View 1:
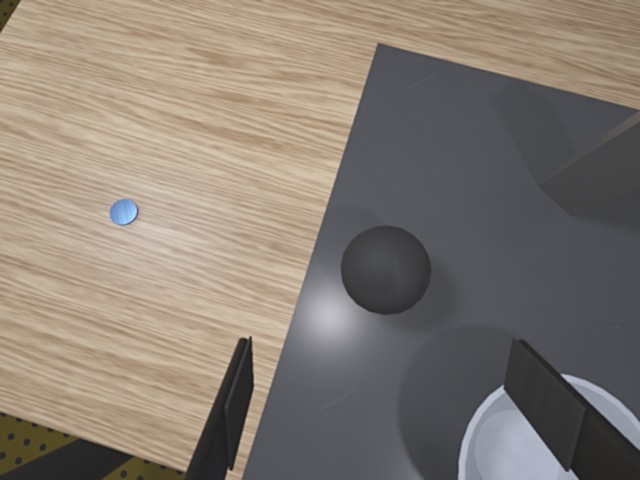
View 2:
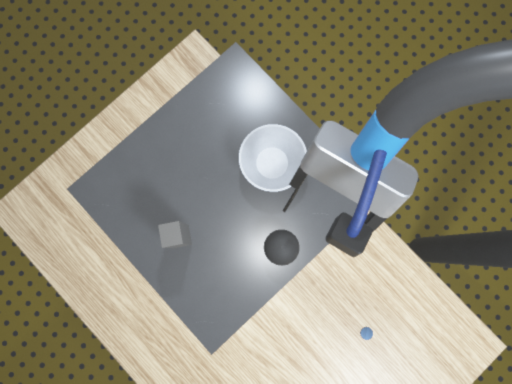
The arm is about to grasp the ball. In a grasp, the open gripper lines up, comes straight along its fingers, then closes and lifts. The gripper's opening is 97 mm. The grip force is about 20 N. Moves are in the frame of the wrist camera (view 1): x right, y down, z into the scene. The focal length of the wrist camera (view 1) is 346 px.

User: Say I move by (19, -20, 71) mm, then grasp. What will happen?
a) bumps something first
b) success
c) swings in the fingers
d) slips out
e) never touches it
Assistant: e

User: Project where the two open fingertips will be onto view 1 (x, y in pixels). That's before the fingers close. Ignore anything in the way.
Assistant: (309, 285) and (474, 286)
